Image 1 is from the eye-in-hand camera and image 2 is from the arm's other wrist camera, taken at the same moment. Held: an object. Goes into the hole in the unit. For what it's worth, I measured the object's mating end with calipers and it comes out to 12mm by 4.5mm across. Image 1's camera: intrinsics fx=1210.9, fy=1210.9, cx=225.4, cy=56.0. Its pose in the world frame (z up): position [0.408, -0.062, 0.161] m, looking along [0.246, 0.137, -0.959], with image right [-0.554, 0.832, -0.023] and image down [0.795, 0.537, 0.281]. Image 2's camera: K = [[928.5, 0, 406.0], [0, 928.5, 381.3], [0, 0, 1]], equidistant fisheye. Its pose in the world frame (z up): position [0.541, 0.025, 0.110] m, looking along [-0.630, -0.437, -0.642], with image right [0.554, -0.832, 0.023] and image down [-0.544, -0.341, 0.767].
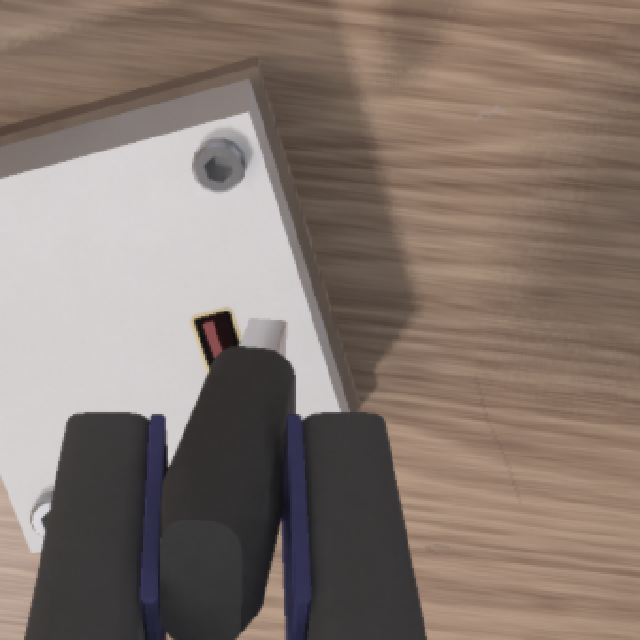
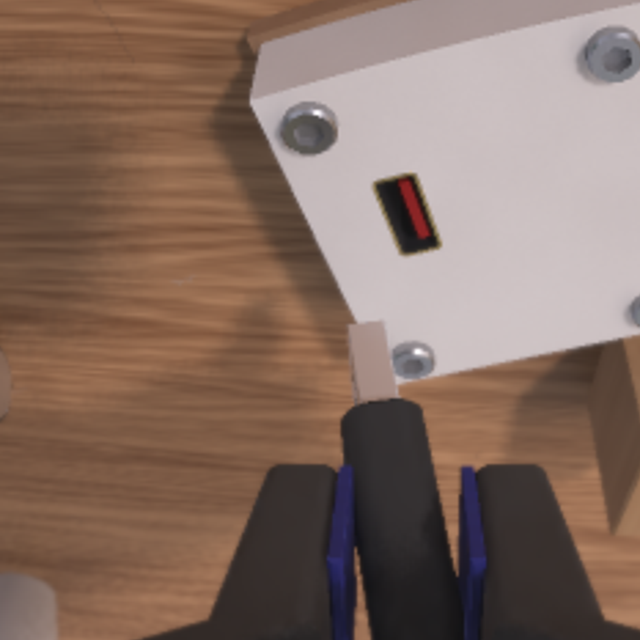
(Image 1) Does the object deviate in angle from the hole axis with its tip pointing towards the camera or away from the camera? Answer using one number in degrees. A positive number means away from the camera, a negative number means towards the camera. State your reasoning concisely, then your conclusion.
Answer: If it were straight, the object would be seen about 31° from end-on
It's seen about 26° from end-on
Its rear end leans 31 - 26 = 5° towards the camera, so its tip points away from the camera
Final answer: 5
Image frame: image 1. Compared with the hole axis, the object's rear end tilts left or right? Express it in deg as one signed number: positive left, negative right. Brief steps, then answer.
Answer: Tip at (267, 366)
30 mm back along its center line: (225, 502)
If it were straight, that would be at (270, 535)
The difference has a component of 45.1 px left
At about 10.71 px/mm, that's 45.1 / 10.71 = 4.2 mm
Its rear end leans asin(4.2 / 30) = 8° that way, so its tip points right
Final answer: 8
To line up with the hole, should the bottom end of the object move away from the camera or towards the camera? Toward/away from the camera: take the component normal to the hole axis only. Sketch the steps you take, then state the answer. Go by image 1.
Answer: Image 1: tip at (267, 366), hole at (224, 355)
Image 2: tip at (366, 350), hole at (408, 216)
Let g be the gap along the axis, d the offset away from image 1's camera, and s the offset to the right in image 1
s ≈ 5.3 mm
In image 1 it looks 1.1 mm out along the axis: 0.5 g + 0.86 d - 0.03 s = 1.1
In image 2 it looks 16.1 mm out along the axis: 0.64 g - 0.77 d - 0.03 s = 16.1
Solving: g = 16.0 mm, d = -7.8 mm
Final answer: Away
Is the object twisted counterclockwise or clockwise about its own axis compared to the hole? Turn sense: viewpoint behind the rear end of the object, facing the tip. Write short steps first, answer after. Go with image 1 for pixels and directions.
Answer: Across its tip, its midline runs from (248, 365) to (286, 368)
Matched to the hole, that would run from (248, 370) to (285, 363)
So it's rolled about 16° clockwise
Final answer: Clockwise
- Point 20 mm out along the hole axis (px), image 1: (220, 444)
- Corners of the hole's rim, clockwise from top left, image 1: (192, 318), (229, 309), (255, 391), (219, 400)
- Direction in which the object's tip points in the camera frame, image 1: [0.16, -0.17, 0.97]
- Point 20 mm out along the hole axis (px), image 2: (412, 329)
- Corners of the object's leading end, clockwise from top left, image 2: (346, 323), (384, 318), (385, 376), (350, 380)
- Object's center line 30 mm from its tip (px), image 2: (406, 578)
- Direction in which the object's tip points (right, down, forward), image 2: [-0.16, -0.82, 0.55]
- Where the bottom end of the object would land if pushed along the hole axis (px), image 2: (367, 261)
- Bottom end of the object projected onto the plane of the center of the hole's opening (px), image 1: (265, 302)
